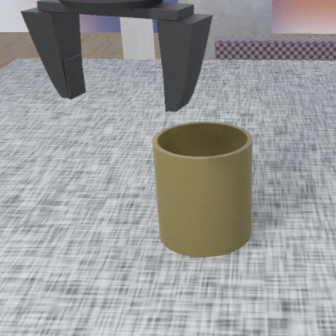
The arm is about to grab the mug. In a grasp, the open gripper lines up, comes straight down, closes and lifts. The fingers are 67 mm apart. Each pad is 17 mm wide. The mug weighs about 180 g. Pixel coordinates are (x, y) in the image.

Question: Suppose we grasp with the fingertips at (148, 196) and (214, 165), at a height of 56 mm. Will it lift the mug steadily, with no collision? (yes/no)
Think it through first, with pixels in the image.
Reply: Way in: clear.
The fingers overlap it by 24 mm from their tips.
Width at the pads: 5 mm
Once gripped, the pads press on it about 10° from head-on.
Weight: about 180 g
Center of mass: (207, 190), 41 mm horizontally from the middle of where it's gripped
The pads can hold that.
Answer: yes
